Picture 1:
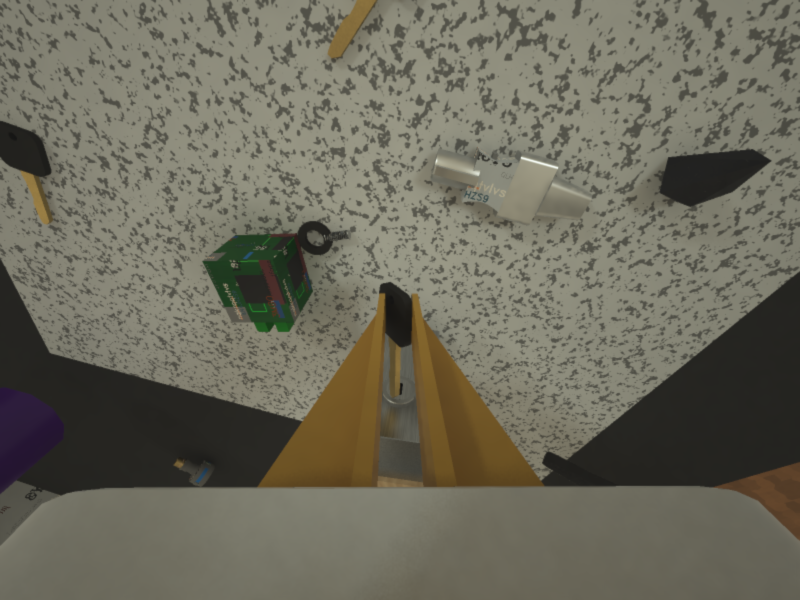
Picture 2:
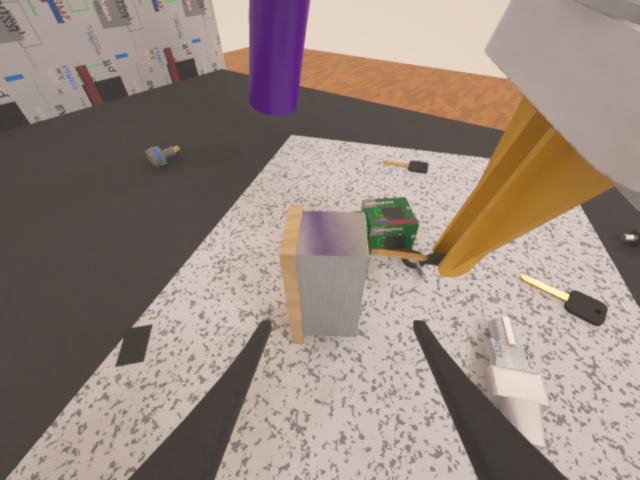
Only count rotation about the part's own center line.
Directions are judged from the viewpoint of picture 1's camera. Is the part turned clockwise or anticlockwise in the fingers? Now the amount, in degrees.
28° anticlockwise
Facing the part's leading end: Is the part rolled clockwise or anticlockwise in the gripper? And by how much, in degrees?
28° clockwise
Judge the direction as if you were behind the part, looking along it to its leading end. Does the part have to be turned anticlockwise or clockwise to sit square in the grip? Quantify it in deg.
28° clockwise
